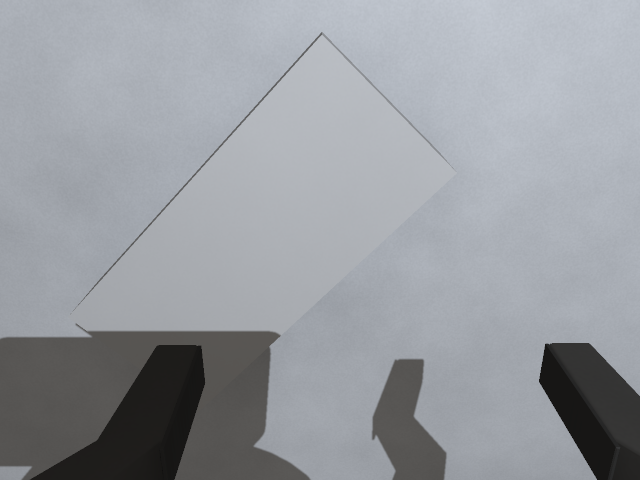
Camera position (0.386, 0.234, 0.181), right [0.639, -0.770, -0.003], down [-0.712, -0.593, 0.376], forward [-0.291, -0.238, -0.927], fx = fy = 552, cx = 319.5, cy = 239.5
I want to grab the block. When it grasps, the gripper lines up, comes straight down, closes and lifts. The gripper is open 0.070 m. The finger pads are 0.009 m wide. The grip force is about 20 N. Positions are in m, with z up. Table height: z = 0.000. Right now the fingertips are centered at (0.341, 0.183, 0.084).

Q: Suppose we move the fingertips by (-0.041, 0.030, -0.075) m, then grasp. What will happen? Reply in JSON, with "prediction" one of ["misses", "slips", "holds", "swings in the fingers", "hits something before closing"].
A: {"prediction": "hits something before closing"}
